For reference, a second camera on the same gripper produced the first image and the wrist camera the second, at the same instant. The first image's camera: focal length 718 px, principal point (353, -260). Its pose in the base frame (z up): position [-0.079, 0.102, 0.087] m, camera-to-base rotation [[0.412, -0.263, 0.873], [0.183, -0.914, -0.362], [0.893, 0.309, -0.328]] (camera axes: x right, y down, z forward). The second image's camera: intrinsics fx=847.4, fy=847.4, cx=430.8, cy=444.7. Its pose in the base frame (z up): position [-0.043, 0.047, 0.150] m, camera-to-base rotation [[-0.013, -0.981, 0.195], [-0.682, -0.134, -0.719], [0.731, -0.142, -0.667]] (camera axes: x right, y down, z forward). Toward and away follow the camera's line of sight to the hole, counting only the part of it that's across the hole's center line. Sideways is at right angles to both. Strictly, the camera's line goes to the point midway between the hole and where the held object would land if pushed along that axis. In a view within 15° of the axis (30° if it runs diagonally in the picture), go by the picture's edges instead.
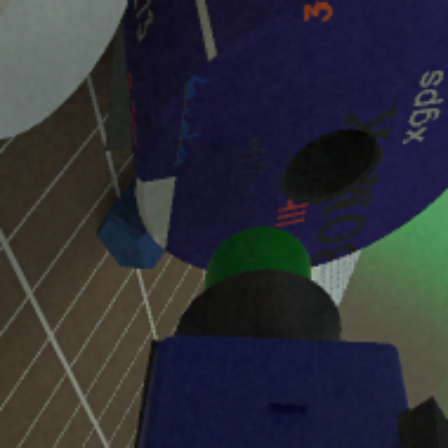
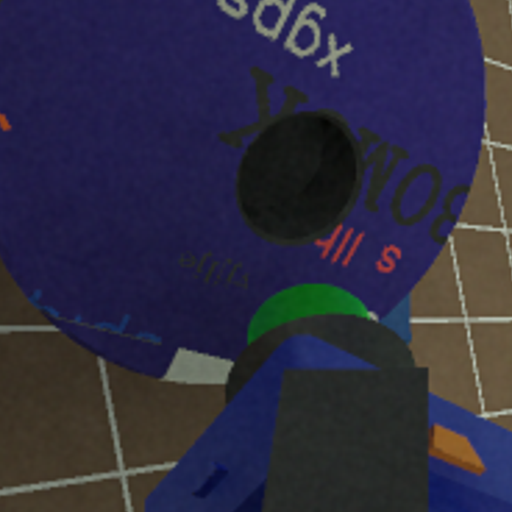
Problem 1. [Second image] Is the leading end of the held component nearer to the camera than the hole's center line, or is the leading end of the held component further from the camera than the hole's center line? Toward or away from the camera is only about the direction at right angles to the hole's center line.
Further

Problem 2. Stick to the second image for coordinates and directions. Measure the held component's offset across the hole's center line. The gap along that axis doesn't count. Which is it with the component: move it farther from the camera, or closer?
Move it closer to the camera, 10.3 mm.

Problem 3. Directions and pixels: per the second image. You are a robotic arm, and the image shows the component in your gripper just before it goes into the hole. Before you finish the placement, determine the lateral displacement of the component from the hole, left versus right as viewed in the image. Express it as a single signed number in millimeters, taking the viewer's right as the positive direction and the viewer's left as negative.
-13.4 mm

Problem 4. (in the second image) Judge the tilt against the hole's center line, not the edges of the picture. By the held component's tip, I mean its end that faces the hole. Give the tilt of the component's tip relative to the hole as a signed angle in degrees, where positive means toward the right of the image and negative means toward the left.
+17°

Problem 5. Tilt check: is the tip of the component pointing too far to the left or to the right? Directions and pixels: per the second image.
right
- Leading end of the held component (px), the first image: (258, 268)
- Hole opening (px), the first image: (331, 167)
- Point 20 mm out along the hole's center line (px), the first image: (369, 276)
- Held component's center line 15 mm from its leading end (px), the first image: (258, 361)
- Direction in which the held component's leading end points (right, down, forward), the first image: [-0.13, -0.20, 0.97]
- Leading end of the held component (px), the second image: (309, 331)
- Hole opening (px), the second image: (301, 182)
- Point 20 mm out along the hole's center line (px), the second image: (369, 247)
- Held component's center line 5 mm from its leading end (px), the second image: (315, 354)
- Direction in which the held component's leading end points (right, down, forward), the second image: [-0.24, -0.74, 0.63]
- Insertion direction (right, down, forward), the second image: [-0.52, -0.60, 0.61]
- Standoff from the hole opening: 12.0 mm
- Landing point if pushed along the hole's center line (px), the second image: (275, 289)
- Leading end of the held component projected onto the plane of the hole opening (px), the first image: (244, 201)
